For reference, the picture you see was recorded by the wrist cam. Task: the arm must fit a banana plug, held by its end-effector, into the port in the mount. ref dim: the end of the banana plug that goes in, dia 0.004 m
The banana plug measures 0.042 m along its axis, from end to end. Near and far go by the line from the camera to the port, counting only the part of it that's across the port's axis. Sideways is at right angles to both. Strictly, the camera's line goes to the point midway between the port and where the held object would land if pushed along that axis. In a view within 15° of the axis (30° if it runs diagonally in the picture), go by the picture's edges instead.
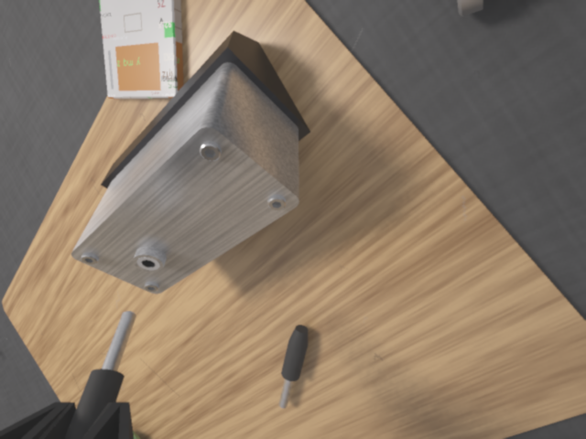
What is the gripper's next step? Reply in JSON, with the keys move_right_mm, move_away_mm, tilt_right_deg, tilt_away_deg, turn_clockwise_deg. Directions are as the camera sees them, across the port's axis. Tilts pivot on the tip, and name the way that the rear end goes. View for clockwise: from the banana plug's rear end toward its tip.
{"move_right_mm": 0.1, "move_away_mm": -0.1, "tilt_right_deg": 0, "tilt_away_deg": 0, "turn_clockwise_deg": 0}
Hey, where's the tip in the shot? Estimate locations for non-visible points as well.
[130, 313]
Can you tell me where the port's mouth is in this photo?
[148, 263]
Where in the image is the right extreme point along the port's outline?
[155, 265]
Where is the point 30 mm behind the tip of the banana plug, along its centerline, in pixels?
[89, 425]
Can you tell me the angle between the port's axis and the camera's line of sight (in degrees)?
57 degrees
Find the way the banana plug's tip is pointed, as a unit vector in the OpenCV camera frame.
[0.00, -0.73, 0.68]
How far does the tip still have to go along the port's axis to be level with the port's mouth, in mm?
18 mm
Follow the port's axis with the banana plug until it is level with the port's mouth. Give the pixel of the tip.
[148, 263]
